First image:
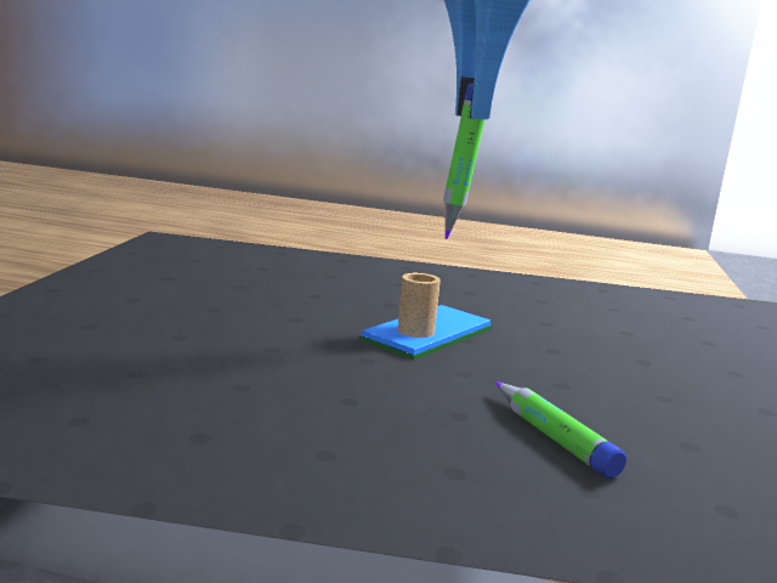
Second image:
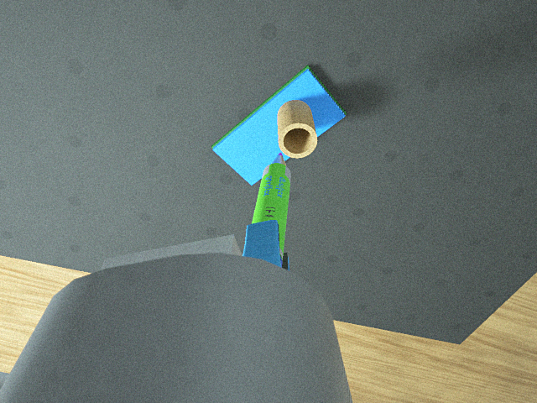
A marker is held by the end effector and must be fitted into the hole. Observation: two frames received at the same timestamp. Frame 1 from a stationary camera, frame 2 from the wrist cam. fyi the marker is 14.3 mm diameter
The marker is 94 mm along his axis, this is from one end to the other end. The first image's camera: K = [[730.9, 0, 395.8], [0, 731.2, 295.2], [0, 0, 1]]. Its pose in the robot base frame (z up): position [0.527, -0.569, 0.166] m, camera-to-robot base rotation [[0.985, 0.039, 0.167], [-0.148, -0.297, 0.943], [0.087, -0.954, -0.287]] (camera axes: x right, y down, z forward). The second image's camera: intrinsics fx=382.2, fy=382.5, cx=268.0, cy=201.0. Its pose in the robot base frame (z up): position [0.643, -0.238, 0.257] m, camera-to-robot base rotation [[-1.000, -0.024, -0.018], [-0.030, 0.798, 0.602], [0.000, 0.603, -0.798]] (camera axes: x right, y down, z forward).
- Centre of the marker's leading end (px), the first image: (446, 239)
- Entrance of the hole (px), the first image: (421, 278)
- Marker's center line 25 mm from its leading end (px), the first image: (454, 200)
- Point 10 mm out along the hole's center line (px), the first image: (422, 263)
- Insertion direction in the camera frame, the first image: [-0.09, 0.95, 0.29]
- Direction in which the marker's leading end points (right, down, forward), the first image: [-0.19, 0.94, 0.30]
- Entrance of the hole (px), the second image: (297, 141)
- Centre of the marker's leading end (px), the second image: (280, 153)
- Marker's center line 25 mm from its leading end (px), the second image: (276, 176)
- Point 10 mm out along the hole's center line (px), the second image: (298, 149)
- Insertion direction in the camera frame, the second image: [0.00, -0.60, 0.80]
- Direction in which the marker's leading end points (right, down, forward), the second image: [0.10, -0.57, 0.81]
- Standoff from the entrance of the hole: 28 mm
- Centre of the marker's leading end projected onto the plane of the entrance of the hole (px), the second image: (279, 130)
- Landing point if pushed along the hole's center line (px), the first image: (441, 281)

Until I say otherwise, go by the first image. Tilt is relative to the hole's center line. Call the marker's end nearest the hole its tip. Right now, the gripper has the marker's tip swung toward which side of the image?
Left

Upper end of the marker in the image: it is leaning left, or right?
right

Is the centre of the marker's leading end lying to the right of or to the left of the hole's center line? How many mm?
13 mm right

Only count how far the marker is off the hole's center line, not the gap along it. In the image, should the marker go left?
Yes

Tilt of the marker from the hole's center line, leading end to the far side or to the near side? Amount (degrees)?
0°

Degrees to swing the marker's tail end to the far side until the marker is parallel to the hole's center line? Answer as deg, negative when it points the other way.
0

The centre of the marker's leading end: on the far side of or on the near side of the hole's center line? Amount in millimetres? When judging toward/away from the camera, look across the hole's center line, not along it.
4 mm to the near side

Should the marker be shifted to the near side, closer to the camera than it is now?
No

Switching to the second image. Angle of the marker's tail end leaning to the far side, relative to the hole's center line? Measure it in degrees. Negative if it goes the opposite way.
-3

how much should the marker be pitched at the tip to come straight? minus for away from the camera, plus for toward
+3°
